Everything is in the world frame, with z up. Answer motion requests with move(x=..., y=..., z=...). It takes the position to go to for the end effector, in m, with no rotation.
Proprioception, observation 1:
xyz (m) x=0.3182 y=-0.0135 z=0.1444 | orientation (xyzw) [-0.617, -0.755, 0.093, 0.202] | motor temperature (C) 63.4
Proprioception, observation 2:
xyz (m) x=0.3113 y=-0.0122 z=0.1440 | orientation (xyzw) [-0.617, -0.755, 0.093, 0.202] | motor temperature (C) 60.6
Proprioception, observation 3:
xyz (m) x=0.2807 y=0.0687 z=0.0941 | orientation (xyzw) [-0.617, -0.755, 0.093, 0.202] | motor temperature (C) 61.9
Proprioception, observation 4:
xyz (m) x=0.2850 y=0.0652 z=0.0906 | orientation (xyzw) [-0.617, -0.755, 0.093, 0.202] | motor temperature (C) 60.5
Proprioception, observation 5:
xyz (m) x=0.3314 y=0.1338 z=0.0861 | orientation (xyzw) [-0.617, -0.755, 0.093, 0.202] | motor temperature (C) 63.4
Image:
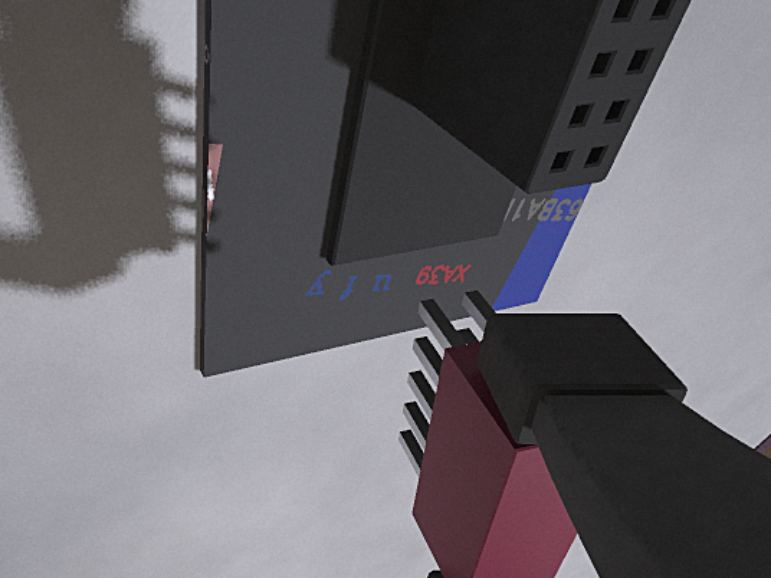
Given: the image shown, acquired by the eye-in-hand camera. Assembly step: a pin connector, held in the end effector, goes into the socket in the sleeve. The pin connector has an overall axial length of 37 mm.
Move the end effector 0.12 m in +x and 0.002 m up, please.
move(x=0.4514, y=0.1338, z=0.0881)
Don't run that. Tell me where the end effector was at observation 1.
x=0.3182 y=-0.0135 z=0.1444
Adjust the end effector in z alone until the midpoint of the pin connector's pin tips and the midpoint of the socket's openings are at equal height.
move(x=0.3314, y=0.1338, z=0.0726)
